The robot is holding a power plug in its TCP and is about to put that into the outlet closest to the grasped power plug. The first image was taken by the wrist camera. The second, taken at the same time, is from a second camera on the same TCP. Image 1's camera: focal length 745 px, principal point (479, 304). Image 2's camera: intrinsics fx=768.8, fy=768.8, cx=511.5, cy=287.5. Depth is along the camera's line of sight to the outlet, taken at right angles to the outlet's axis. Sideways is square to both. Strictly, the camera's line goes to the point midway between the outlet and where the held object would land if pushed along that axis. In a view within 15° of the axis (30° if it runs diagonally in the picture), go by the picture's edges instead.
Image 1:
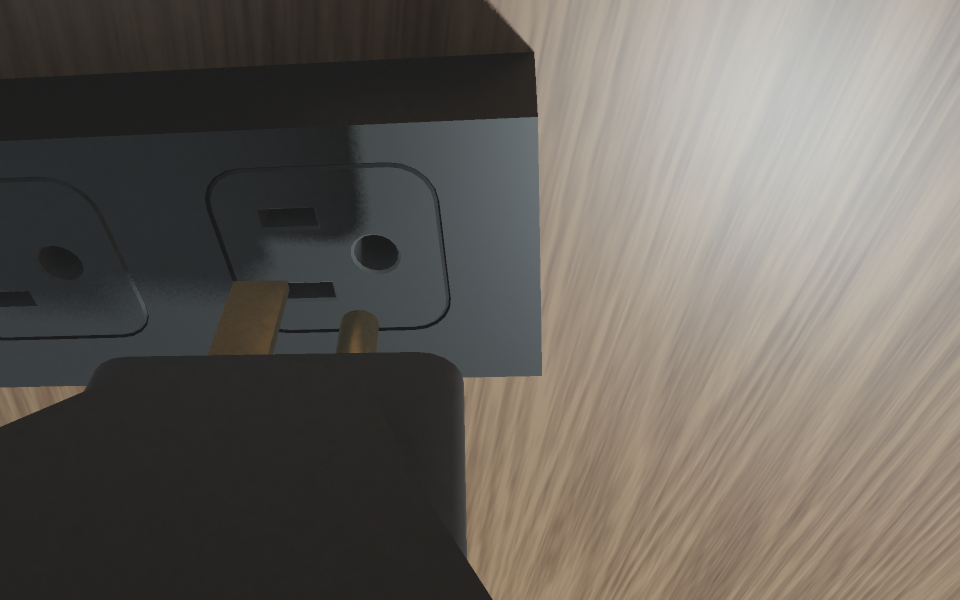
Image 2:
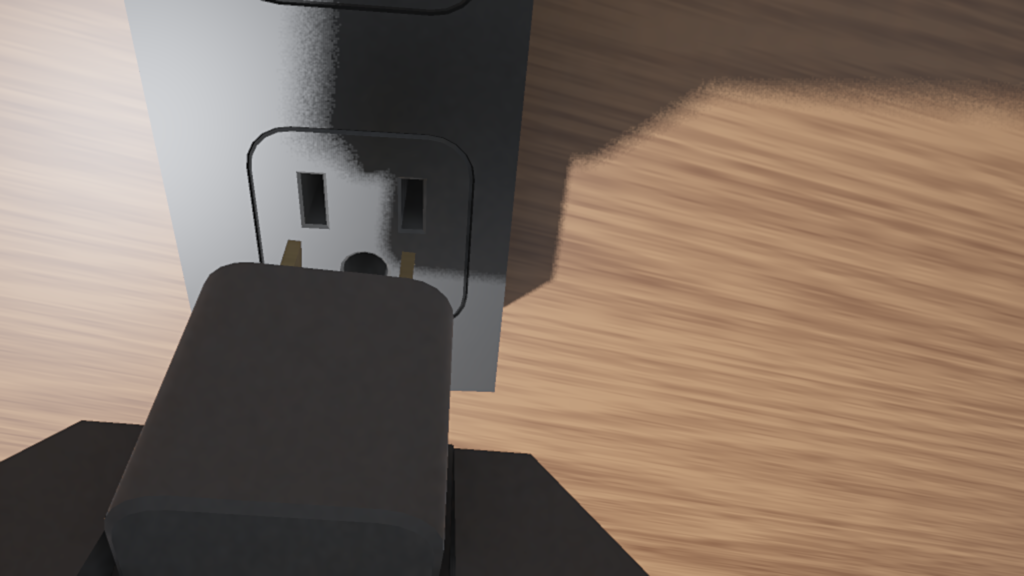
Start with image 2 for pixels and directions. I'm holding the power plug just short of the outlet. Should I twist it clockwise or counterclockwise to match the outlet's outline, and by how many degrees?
Counterclockwise, 4 degrees.
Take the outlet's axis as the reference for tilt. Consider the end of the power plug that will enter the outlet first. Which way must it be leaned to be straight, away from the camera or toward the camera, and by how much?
Away from the camera, 4°
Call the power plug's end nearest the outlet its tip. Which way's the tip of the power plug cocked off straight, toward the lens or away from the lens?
Toward
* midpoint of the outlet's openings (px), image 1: (334, 256)
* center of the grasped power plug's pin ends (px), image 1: (313, 322)
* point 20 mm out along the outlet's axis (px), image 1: (303, 358)
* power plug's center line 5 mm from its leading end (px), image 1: (307, 350)
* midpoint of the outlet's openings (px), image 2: (364, 236)
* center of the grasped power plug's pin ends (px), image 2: (351, 298)
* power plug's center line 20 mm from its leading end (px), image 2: (325, 430)
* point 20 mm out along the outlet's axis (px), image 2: (344, 333)
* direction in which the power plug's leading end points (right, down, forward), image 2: [-0.03, -0.65, 0.76]
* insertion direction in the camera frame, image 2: [-0.04, -0.61, 0.79]
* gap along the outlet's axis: 14 mm
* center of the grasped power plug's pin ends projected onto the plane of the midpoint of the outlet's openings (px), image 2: (364, 235)
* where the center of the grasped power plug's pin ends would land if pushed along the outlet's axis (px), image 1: (332, 256)
